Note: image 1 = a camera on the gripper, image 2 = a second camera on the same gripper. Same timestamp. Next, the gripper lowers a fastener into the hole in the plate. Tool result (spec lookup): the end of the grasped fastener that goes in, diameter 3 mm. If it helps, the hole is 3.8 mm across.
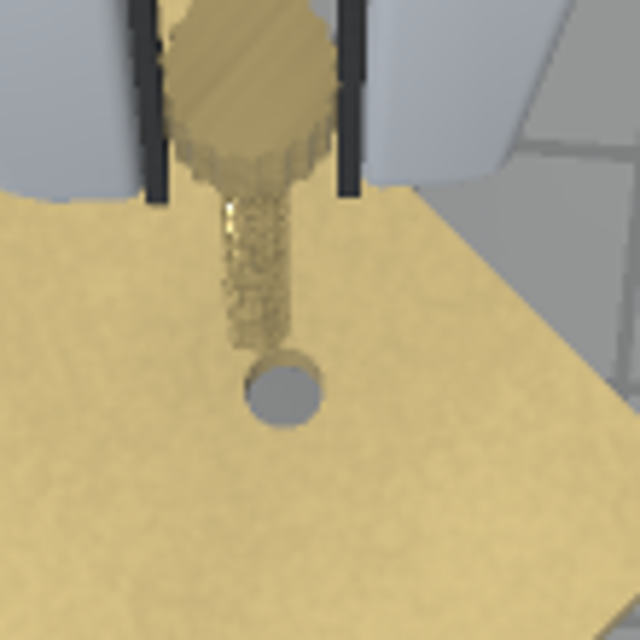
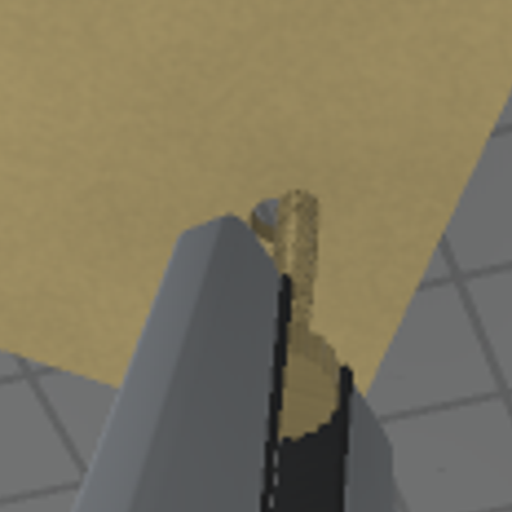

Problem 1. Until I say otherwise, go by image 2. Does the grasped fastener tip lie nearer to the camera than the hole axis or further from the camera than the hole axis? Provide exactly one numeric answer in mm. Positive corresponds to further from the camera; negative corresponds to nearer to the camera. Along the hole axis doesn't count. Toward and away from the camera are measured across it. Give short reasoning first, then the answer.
Image 2: leading end at [299, 207], hole at [277, 221]
Image 1: leading end at [258, 326], hole at [284, 388]
Let g be the gap along the axis, d the offset away from image 2's camera, and s the offset to the right in image 2
s ≈ 1.3 mm
In image 2 it looks -1.2 mm out along the axis: 0.61 g + 0.79 d = -1.2
In image 1 it looks 2.7 mm out along the axis: 0.41 g - 0.54 d + 0.73 s = 2.7
Solving: g = 1.1 mm, d = -2.4 mm
=> -2.4

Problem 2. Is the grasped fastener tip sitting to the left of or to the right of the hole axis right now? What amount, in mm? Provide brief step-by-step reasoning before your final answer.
Leading end at [299, 207], hole at [277, 221]
Gap along the axis ≈ 1.1 mm
Pushed straight in, it lands at [300, 197]
Its miss has a component of 19.2 px to the right
Scale that way ≈ 14.85 px/mm
Offset = 19.2 / 14.85 = 1.3 mm
=> Right, 1.3 mm
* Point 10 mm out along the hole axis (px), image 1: [280, 282]
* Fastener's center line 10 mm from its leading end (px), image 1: [254, 206]
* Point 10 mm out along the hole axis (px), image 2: [261, 313]
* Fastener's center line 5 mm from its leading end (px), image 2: [294, 252]
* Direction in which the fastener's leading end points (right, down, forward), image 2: [0.00, -0.69, 0.72]
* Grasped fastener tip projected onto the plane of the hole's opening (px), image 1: [258, 337]
